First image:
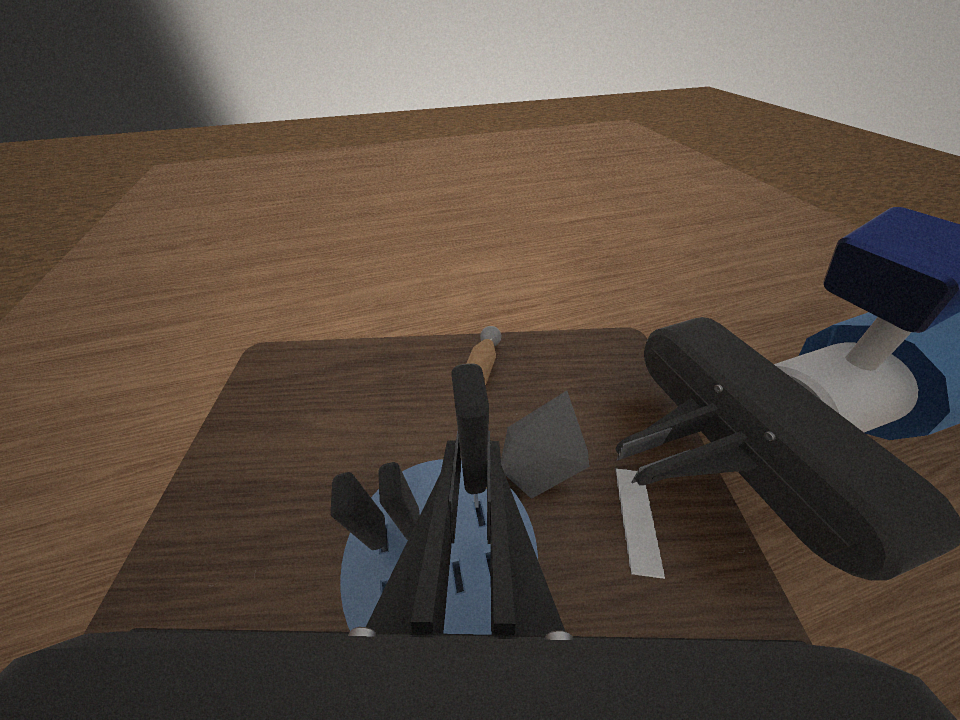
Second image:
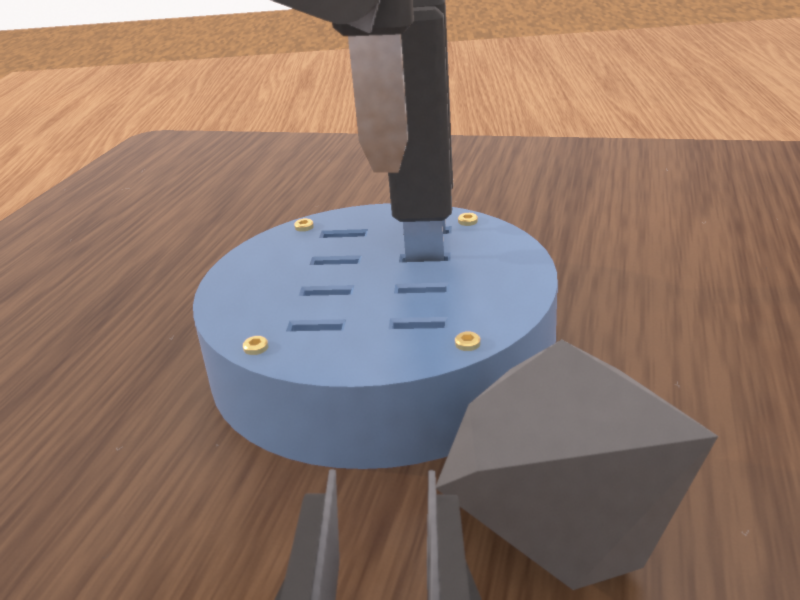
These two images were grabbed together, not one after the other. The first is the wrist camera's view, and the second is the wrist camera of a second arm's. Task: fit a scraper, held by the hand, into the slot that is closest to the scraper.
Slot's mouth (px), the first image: (479, 512)
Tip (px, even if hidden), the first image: (475, 500)
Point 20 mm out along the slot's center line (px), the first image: (479, 501)
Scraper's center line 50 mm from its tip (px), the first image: (472, 453)
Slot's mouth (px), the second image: (418, 323)
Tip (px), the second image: (386, 171)
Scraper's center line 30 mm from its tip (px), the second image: (375, 44)
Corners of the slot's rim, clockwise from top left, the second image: (393, 319), (444, 318), (444, 326), (391, 327)
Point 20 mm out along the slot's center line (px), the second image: (413, 255)
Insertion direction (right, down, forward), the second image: [0.07, 0.86, 0.51]
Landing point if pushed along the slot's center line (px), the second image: (398, 317)
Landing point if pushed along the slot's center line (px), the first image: (476, 524)
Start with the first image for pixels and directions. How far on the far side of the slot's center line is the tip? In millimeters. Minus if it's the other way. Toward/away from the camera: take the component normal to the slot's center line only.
-5.9
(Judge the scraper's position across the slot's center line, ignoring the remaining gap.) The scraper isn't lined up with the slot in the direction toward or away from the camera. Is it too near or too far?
Too near
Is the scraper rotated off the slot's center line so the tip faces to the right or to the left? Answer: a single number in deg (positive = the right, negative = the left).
0
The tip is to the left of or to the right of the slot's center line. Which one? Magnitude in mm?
Left, 2.1 mm
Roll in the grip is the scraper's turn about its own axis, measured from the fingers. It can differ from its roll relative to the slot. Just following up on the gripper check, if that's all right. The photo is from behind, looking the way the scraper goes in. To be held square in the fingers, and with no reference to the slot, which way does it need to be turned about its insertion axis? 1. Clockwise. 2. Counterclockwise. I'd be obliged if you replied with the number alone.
1
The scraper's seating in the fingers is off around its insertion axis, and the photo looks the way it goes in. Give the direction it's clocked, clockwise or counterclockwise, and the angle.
counterclockwise, 9°
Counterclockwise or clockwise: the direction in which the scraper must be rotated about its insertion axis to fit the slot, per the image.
counterclockwise
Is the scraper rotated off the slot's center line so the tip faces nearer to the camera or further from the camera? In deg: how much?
0°
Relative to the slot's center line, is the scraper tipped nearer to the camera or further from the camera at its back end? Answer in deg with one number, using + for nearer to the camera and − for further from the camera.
0
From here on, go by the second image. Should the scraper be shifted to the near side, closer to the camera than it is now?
Yes
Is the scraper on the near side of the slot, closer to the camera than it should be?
No
